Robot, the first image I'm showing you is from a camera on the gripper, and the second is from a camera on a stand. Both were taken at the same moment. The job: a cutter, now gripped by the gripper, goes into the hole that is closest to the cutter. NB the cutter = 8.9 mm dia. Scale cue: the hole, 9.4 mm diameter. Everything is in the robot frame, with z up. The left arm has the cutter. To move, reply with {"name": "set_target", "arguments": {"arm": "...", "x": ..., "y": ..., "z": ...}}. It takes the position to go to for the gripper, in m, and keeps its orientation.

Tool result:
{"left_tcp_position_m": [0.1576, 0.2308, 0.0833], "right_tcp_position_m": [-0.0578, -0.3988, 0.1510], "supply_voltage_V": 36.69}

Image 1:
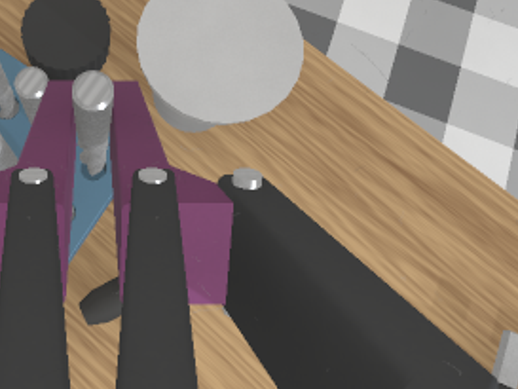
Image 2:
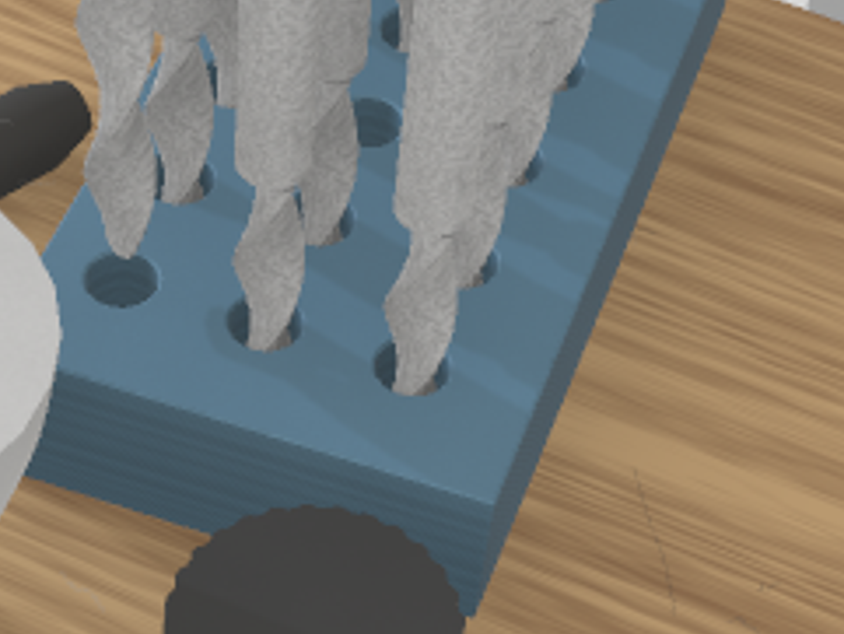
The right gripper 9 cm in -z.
{"name": "set_target", "arguments": {"arm": "right", "x": -0.0578, "y": -0.3988, "z": 0.0610}}
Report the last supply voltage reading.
36.69 V
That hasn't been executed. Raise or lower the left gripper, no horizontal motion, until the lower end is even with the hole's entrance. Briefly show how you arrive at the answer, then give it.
Now at [0.1576, 0.2308, 0.0833]
Move by [0.0000, 0.0000, -0.0078]
x: 0.1576 + 0.0000 = 0.1576
y: 0.2308 + 0.0000 = 0.2308
z: 0.0833 - 0.0078 = 0.0755
Answer: {"name": "set_target", "arguments": {"arm": "left", "x": 0.1576, "y": 0.2308, "z": 0.0755}}
